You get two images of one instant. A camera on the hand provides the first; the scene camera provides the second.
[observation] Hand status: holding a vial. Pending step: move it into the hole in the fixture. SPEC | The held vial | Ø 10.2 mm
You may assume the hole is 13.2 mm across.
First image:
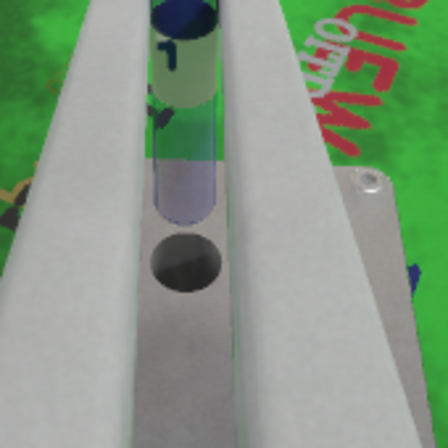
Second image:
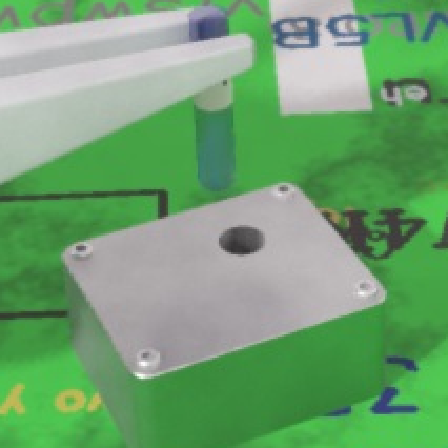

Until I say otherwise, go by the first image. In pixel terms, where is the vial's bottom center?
[184, 203]
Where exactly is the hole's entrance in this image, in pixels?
[186, 261]
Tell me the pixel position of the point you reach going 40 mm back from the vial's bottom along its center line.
[184, 12]
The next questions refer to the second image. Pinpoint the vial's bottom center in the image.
[217, 181]
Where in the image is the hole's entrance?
[242, 240]
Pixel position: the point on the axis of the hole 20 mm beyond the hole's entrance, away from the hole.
[239, 181]
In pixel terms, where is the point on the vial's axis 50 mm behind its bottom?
[208, 20]
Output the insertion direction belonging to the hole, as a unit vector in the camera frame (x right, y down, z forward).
[0.06, 0.86, 0.50]
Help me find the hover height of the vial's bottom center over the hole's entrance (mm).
22.1 mm
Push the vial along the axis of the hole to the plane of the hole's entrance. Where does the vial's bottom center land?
[220, 247]
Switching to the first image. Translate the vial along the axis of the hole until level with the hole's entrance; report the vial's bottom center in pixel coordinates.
[184, 292]
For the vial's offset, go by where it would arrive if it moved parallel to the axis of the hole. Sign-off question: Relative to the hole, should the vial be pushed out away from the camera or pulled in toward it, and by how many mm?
Out away from the camera, 6.5 mm
